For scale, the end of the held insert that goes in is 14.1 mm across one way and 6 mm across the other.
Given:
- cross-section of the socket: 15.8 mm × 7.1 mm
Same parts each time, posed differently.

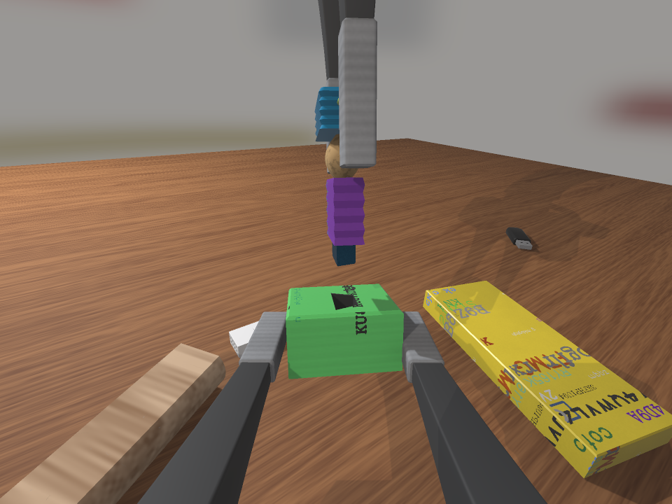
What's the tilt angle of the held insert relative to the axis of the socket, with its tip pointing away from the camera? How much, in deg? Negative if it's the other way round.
0

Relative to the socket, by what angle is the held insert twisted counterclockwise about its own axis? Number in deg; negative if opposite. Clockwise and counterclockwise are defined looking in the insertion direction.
0

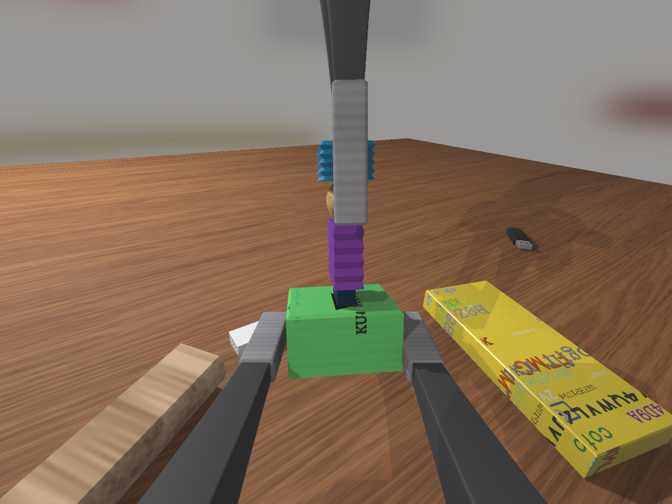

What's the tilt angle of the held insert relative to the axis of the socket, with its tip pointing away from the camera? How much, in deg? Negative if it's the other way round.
0

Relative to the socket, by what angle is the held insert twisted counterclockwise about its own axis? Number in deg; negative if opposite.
-1

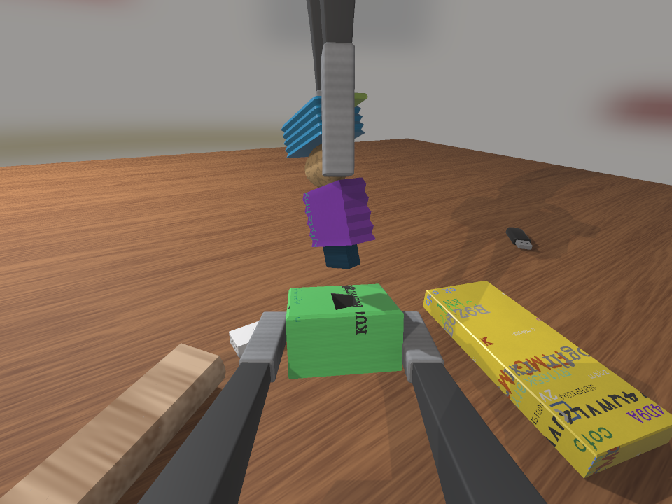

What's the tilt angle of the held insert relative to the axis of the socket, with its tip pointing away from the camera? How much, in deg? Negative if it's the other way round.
-6

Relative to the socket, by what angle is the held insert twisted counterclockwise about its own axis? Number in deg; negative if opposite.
25

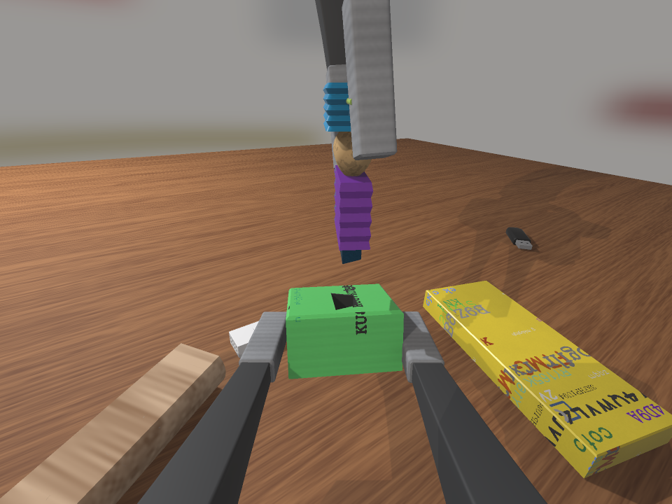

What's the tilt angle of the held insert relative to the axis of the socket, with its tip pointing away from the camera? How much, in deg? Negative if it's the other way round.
14

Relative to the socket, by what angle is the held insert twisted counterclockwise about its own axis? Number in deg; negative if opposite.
-3

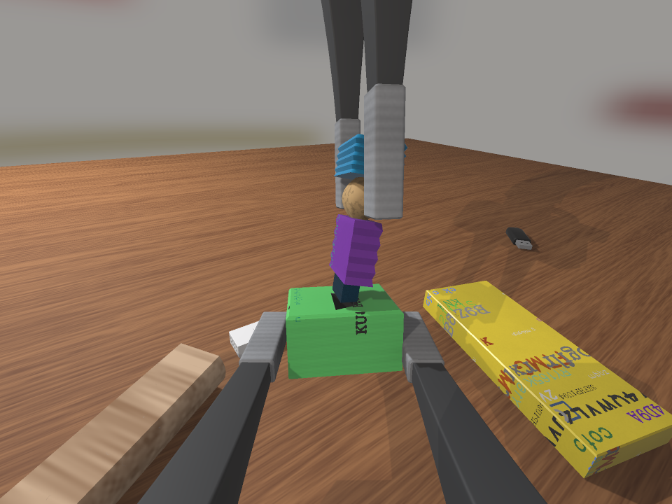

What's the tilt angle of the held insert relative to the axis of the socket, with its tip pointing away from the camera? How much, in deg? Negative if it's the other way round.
-3

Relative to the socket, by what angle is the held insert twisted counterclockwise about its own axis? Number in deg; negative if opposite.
5

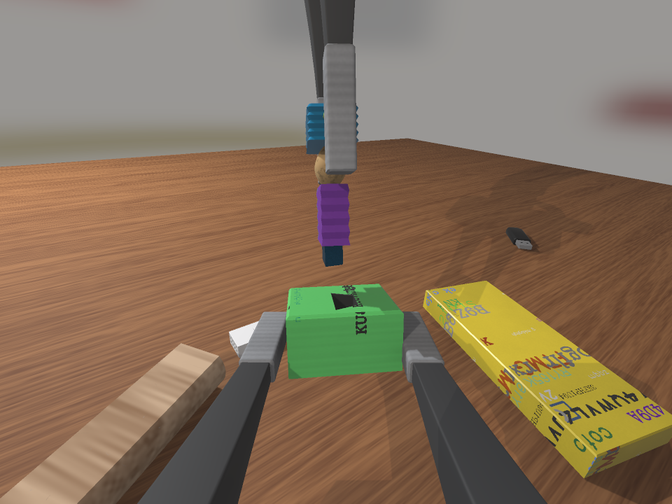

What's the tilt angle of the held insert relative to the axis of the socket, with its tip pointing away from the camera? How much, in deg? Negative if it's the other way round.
-4

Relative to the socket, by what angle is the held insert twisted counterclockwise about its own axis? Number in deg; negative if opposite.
0

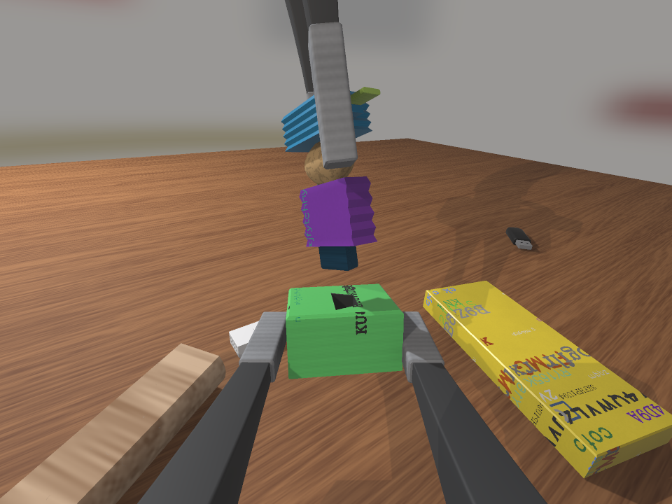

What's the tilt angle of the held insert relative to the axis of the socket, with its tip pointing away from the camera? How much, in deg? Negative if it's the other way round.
-6

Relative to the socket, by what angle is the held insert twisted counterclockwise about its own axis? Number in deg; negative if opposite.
30

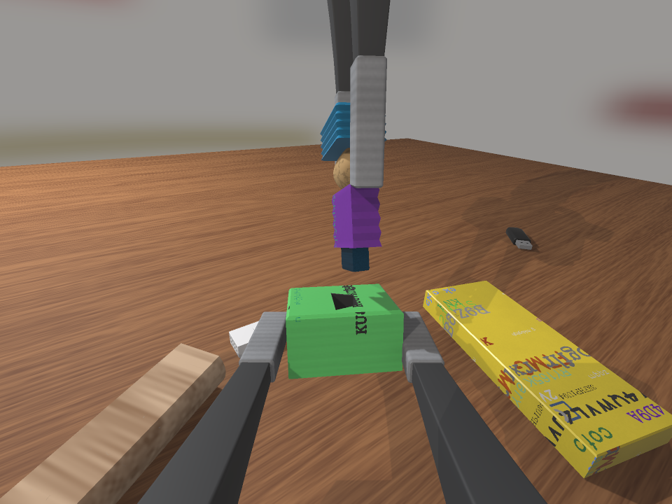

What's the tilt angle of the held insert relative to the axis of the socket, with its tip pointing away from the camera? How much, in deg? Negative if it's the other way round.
-9

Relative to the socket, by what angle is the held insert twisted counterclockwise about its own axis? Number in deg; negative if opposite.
7
